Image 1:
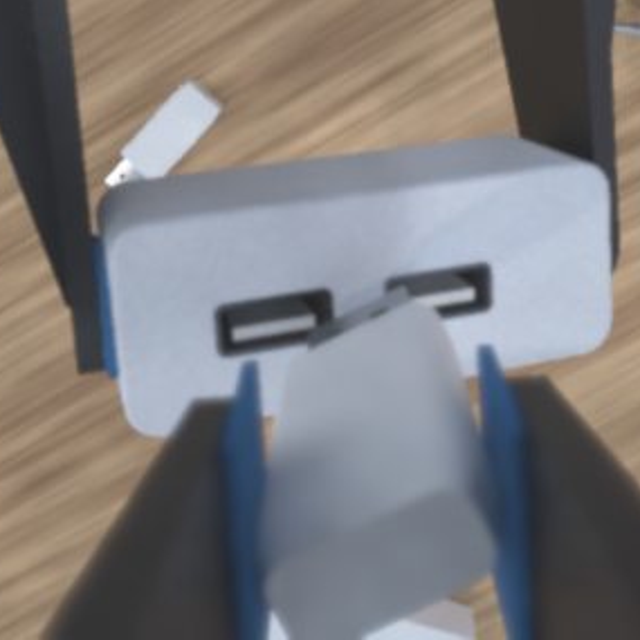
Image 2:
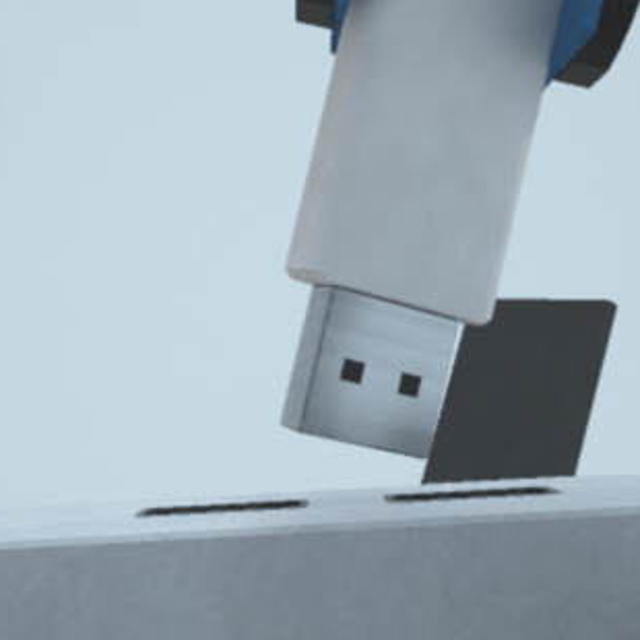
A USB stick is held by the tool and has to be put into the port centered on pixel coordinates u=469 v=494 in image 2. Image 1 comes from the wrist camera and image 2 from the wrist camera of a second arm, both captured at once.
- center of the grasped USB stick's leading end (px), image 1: (364,324)
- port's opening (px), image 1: (275,322)
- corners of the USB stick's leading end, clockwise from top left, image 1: (308,330), (403,284), (421,318), (326,364)
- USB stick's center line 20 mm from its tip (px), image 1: (369,395)
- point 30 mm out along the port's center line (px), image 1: (354,435)
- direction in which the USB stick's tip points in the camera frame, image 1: [-0.02, -0.12, 0.99]
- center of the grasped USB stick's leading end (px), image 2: (353,442)
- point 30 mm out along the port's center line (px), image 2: (443,135)
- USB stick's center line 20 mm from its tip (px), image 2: (408,208)
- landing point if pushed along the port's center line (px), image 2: (356,500)
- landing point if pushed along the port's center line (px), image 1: (352,311)

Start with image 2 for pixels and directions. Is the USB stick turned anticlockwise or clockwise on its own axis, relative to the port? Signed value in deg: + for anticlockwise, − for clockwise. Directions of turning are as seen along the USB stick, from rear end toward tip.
22.7

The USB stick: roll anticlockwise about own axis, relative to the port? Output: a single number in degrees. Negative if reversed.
22.7

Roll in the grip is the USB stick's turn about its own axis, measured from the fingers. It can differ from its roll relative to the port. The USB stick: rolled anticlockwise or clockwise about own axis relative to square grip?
anticlockwise

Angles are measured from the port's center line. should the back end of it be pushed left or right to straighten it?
left

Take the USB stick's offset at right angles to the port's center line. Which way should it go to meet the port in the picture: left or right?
Right

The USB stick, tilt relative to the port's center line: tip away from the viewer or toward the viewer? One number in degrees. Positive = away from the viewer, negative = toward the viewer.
0.2
